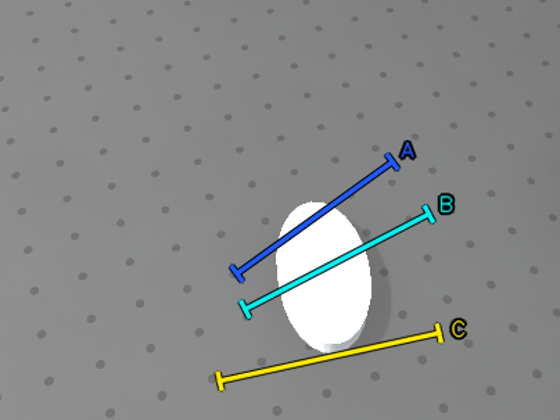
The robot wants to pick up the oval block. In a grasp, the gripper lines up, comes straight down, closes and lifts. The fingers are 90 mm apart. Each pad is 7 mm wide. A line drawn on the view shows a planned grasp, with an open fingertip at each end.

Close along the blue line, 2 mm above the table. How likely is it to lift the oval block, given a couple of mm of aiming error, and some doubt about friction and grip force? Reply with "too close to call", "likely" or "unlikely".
unlikely
